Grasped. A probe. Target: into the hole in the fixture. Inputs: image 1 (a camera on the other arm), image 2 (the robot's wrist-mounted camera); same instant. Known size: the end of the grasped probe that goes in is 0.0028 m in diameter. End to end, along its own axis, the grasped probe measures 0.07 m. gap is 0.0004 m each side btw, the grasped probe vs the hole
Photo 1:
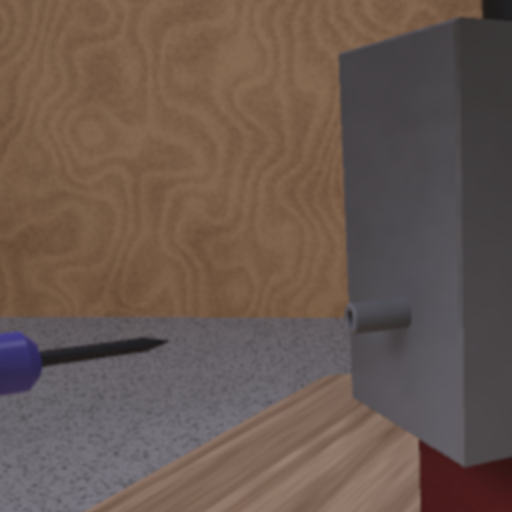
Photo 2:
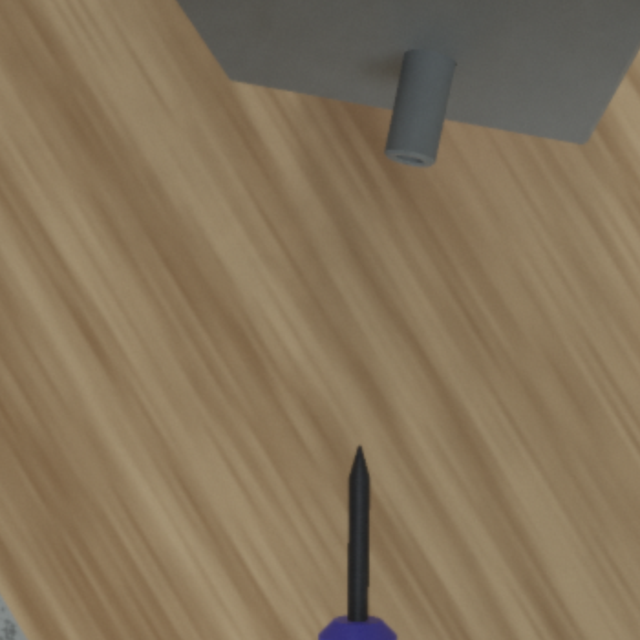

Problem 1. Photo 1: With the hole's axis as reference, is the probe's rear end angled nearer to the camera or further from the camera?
Nearer

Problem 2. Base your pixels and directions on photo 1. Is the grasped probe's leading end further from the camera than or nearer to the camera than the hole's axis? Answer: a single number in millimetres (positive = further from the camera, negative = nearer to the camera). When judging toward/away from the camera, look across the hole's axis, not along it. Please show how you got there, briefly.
Photo 1: tip at (168, 341), hole at (349, 319)
Photo 2: tip at (359, 445), hole at (409, 160)
Let g be the gap along the axis, d the offset away from photo 1's camera, and s the offset downward in photo 1
s ≈ 0.3 mm
In photo 1 it looks 33.8 mm out along the axis: 0.93 g + 0.37 d = 33.8
In photo 2 it looks 1.1 mm across the axis (right is positive): -0.96 d + 0.28 s = 1.1
Solving: g = 36.8 mm, d = -1.1 mm
Answer: -1.1
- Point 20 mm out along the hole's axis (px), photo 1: (255, 329)
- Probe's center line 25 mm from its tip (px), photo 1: (20, 362)
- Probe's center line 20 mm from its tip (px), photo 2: (357, 600)
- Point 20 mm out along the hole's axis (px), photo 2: (377, 314)
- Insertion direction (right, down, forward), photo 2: [0.20, -0.98, -0.04]
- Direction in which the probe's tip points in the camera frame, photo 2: [0.01, -1.00, -0.01]
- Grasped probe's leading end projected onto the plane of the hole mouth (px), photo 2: (417, 162)
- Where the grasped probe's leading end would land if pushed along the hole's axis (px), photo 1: (351, 320)
